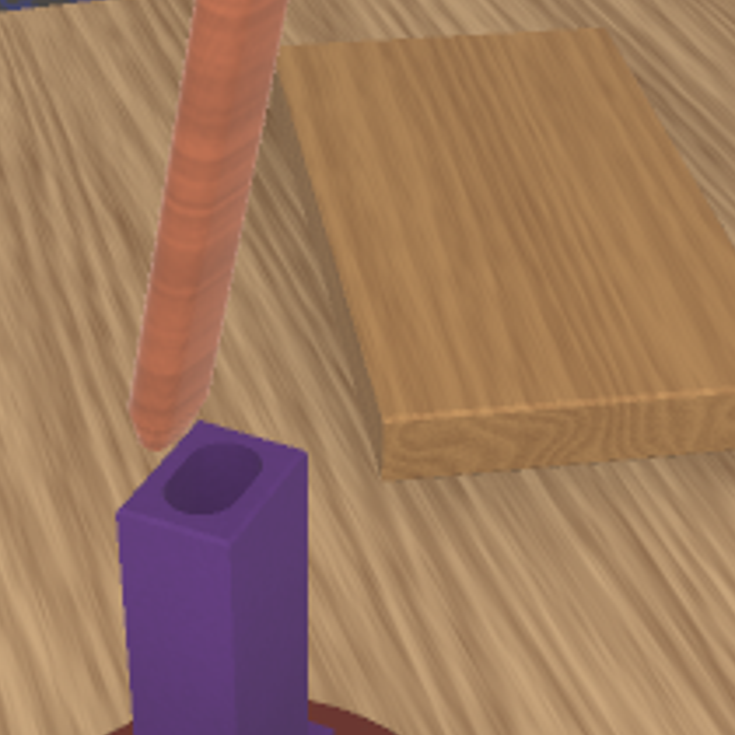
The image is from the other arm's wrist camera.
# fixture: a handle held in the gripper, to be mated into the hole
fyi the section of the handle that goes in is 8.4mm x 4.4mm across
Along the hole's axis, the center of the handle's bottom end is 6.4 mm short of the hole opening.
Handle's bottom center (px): (162, 433)
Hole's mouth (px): (213, 477)
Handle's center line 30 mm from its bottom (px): (217, 136)
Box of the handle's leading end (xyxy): [138, 415, 186, 451]
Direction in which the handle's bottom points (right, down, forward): [-0.22, 0.67, 0.71]
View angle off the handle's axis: 48 degrees
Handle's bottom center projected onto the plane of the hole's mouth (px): (166, 493)
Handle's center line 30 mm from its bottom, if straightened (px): (143, 107)

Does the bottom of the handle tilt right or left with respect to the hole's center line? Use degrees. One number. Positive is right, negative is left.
-10

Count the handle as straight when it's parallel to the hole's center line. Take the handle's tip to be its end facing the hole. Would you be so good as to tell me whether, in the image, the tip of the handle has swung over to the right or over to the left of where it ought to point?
It has swung 10° over to the left.

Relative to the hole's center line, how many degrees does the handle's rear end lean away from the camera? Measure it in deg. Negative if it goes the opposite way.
-7

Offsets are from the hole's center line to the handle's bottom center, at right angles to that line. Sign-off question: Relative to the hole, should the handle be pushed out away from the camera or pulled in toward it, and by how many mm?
Out away from the camera, 1.9 mm

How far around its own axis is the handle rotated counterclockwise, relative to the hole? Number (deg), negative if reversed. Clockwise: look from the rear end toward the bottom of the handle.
-8
